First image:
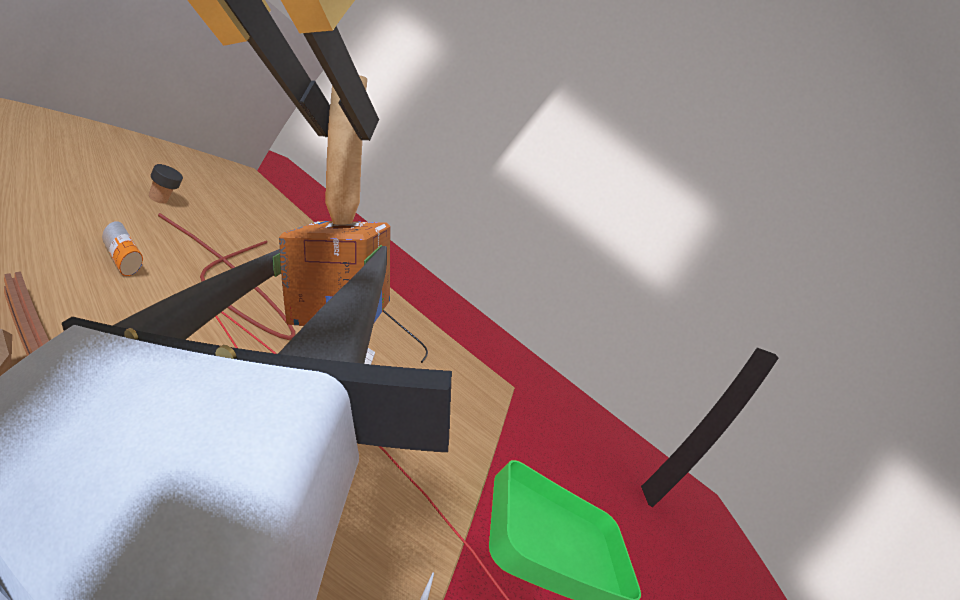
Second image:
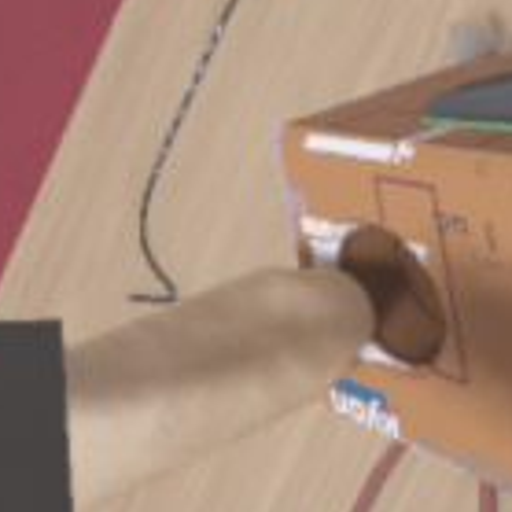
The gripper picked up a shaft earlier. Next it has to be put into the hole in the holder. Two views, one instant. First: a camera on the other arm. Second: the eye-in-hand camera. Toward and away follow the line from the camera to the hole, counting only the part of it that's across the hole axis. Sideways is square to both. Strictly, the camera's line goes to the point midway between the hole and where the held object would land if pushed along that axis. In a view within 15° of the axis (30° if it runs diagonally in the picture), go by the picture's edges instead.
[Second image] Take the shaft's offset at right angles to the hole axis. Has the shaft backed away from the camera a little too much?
Yes
